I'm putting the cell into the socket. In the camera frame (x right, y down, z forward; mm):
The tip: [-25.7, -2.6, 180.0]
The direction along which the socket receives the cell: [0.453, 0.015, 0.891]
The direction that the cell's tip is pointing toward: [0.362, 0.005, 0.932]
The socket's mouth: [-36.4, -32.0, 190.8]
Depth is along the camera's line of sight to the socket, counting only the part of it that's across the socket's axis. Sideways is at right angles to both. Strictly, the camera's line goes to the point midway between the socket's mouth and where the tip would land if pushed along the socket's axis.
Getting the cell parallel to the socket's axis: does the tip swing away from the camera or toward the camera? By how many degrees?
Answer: toward, 6°
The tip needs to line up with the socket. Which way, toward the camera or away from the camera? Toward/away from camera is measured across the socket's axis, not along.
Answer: away
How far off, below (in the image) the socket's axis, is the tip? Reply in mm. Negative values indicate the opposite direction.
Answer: 26.6
